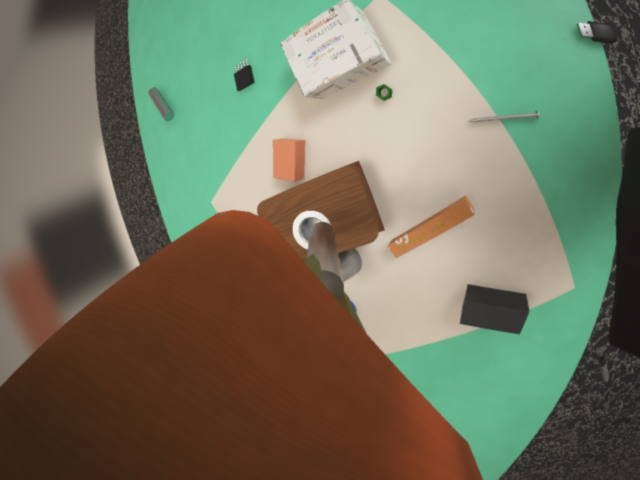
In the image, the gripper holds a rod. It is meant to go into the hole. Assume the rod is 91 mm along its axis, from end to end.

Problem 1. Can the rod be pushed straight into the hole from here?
No. Swing the rod's tail end 16 degrees left, pivoting on its leading end. Shift the rod 15.2 mm left and 5.1 mm toward the bottom of the picture. Then slide it straight in.
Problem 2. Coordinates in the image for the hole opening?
(312, 231)
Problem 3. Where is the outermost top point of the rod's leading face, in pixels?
(322, 221)
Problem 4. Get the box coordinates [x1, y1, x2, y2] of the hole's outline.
[300, 218, 324, 243]
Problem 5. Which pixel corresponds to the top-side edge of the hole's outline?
(311, 218)
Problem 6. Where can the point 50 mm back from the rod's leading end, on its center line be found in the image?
(322, 256)
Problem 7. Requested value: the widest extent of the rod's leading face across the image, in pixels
25 px
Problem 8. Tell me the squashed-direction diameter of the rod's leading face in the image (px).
23 px
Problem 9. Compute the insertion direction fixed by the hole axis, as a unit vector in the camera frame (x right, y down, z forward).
[0.27, -0.31, 0.91]
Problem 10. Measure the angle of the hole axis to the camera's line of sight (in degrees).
24 degrees
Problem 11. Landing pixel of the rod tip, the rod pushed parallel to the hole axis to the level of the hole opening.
(328, 226)
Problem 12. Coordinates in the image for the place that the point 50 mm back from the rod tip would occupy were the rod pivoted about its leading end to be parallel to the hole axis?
(301, 255)
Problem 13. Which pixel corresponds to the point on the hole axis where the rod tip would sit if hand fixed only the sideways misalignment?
(304, 237)
